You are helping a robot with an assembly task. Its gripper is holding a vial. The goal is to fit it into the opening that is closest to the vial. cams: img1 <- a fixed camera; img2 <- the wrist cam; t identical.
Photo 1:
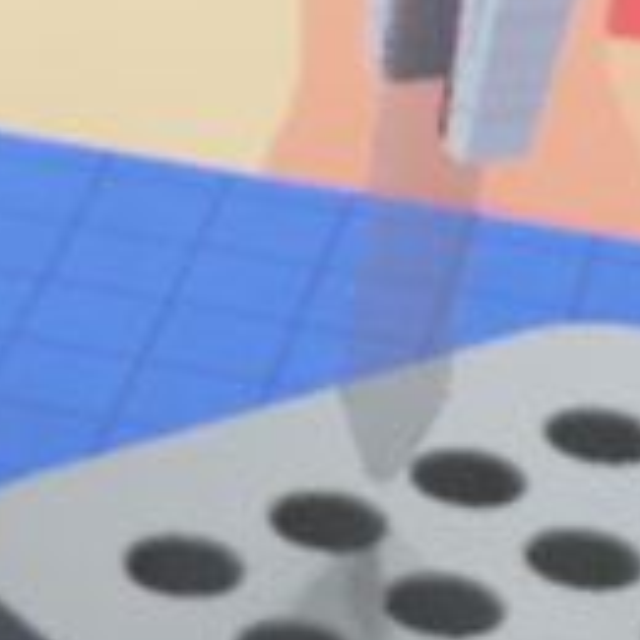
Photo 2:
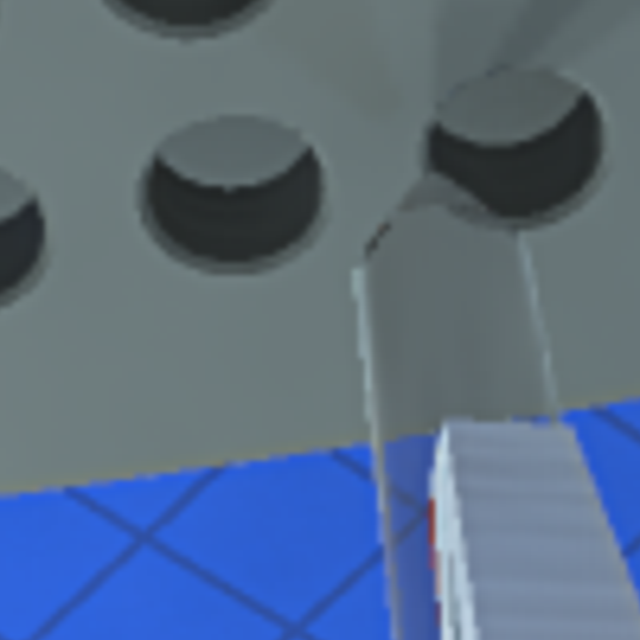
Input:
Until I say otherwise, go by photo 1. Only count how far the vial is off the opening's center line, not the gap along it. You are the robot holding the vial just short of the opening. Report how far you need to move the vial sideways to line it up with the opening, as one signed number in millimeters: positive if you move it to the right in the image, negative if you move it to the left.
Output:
-3.4 mm
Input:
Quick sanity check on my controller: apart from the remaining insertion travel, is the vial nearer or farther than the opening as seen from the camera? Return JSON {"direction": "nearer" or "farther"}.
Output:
{"direction": "farther"}
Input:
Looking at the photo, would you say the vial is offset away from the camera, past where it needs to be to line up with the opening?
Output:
Yes
